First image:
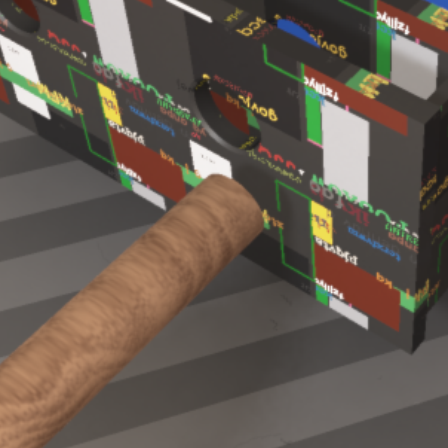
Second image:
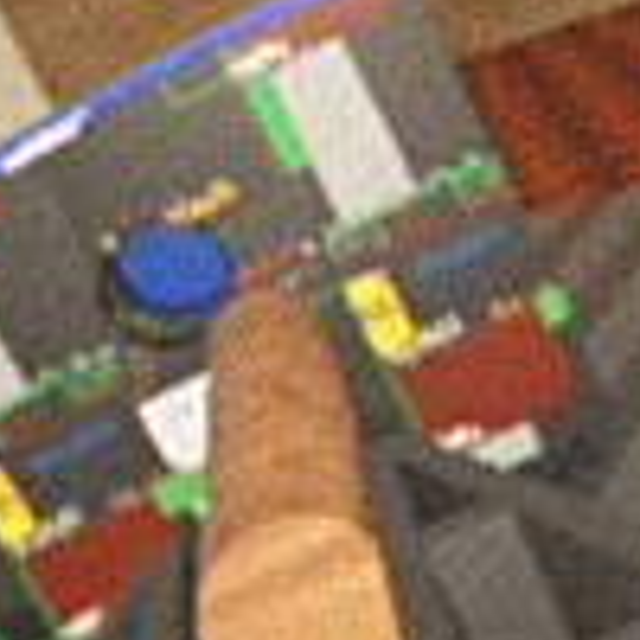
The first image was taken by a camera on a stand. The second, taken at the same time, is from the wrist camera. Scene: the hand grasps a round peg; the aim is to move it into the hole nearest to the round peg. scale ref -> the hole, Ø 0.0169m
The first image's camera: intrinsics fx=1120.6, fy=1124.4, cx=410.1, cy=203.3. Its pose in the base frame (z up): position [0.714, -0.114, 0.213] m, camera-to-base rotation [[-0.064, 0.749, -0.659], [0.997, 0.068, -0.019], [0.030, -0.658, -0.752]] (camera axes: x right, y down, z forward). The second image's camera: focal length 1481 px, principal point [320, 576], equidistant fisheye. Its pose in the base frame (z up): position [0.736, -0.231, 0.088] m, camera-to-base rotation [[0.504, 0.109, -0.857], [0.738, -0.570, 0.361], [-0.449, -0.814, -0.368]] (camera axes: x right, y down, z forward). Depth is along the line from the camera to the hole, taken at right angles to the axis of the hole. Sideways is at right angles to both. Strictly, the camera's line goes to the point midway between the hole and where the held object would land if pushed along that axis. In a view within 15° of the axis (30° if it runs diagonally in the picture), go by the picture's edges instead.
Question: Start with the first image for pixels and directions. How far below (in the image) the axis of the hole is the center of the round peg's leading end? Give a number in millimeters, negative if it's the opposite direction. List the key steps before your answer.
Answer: Leading end at [233, 204], hole at [224, 117]
Gap along the axis ≈ 9.3 mm
Pushed straight in, it lands at [263, 175]
Its miss has a component of 69.7 px down in the image
Scale that way ≈ 5.11 px/mm
Offset = 69.7 / 5.11 = 13.6 mm
=> 13.6
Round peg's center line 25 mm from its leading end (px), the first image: [145, 287]
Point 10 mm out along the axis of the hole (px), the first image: [190, 147]
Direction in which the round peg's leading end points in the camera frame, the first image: [0.55, -0.61, 0.57]
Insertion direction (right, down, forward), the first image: [0.56, -0.61, 0.56]
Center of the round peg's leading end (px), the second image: [268, 346]
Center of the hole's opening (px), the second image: [166, 286]
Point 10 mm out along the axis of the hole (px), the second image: [163, 302]
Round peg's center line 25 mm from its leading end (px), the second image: [274, 398]
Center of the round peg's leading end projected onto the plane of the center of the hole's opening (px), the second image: [266, 330]
